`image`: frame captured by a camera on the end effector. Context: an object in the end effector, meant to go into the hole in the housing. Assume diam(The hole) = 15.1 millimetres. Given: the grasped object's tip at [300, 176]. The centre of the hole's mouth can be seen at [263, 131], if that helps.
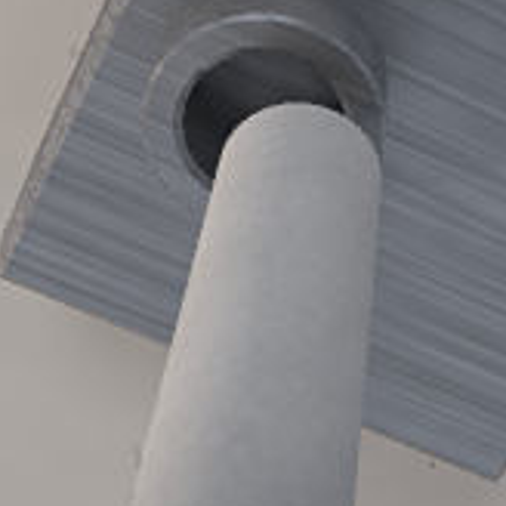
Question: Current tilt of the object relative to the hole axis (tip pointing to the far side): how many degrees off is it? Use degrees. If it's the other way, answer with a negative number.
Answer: -1.5
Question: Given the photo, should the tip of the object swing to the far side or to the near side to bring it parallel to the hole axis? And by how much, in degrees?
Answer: 1.5° to the far side
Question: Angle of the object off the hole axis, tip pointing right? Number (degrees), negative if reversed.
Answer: 2.0
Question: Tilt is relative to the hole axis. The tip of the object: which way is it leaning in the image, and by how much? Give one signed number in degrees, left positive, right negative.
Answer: -2.0°
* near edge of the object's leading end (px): [309, 104]
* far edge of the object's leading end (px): [291, 244]
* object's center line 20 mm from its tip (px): [279, 301]
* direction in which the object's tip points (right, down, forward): [0.04, -0.54, 0.84]
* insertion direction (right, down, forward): [0.00, -0.52, 0.85]
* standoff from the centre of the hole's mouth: 7.5 mm
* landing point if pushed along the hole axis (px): [304, 138]
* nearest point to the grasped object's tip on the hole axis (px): [258, 169]
